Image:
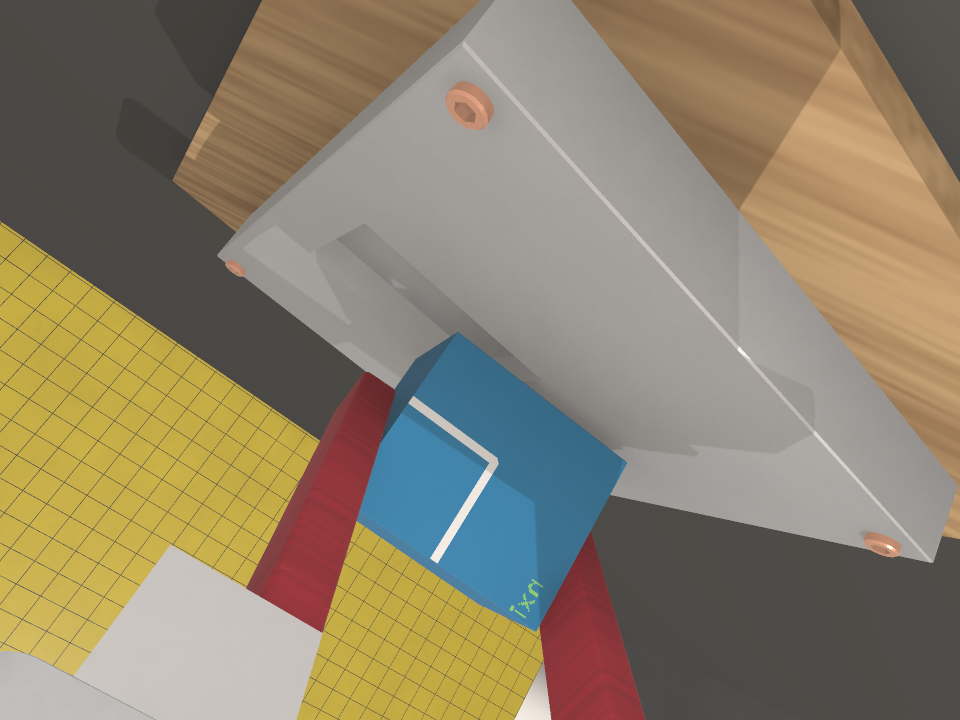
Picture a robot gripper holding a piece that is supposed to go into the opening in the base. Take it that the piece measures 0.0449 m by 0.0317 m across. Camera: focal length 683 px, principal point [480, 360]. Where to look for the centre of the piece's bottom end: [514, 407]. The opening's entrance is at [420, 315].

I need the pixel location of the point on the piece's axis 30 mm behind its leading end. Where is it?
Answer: [441, 523]

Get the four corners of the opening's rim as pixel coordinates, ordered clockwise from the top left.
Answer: [307, 254], [364, 223], [542, 381], [461, 381]

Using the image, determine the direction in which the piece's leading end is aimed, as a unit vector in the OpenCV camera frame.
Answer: [0.52, -0.78, 0.34]

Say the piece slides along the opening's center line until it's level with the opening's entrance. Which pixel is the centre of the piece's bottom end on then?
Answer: [519, 398]

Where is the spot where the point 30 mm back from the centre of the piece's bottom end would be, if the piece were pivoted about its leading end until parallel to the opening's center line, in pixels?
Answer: [444, 525]

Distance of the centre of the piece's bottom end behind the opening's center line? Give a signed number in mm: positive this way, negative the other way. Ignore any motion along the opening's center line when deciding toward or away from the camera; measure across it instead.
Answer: 12.0

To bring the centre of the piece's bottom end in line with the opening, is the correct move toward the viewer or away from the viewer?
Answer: Toward

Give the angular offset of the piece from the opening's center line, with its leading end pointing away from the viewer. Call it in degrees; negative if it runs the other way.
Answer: 0.6

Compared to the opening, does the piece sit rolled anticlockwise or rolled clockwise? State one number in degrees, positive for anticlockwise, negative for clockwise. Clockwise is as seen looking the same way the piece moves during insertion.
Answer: 13.0

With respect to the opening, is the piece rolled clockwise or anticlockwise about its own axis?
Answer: Anticlockwise

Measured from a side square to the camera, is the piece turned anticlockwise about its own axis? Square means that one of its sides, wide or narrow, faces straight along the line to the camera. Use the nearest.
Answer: No

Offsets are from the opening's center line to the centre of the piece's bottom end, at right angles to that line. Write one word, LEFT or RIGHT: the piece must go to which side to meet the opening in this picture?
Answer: LEFT

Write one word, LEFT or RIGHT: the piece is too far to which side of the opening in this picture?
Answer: RIGHT

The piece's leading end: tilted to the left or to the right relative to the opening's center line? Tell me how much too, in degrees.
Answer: Right, 1.5°
